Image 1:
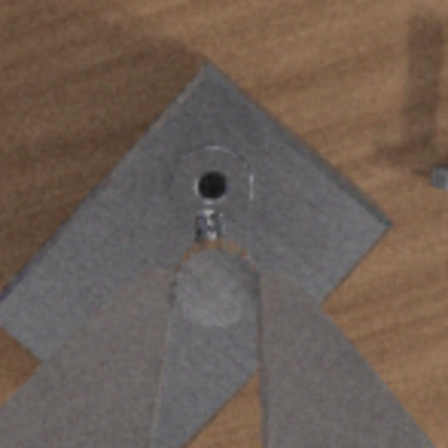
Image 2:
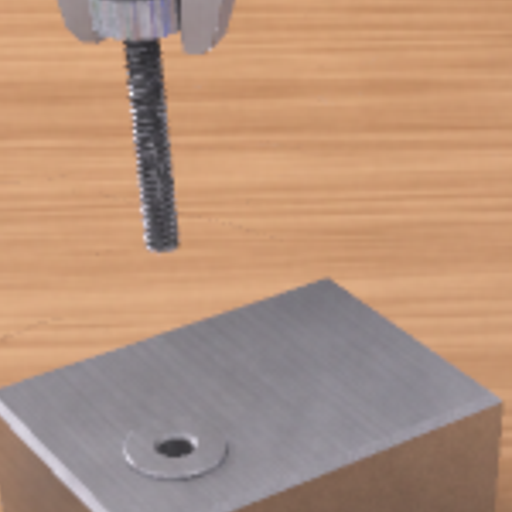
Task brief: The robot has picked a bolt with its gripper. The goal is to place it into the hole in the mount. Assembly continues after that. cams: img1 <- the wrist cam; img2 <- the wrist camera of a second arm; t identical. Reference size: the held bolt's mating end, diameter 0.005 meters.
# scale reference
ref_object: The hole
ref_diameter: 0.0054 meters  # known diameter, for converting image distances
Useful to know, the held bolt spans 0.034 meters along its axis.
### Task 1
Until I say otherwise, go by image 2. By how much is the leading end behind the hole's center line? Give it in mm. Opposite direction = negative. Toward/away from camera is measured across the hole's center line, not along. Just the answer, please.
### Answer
1
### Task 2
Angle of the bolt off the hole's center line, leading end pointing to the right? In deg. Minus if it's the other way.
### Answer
1
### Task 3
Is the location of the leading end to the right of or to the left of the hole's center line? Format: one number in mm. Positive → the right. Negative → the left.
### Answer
0
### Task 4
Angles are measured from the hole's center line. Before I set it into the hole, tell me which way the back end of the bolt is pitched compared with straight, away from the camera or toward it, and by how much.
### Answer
Away from the camera by 5°
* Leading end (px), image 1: (208, 223)
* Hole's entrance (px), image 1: (211, 187)
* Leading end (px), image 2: (162, 247)
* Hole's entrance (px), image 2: (175, 444)
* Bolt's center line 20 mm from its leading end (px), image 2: (147, 101)
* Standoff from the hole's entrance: 32 mm
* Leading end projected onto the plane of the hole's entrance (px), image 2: (178, 441)
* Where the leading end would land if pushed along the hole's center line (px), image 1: (210, 191)
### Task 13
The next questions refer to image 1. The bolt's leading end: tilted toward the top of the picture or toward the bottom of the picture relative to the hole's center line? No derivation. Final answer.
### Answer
Up
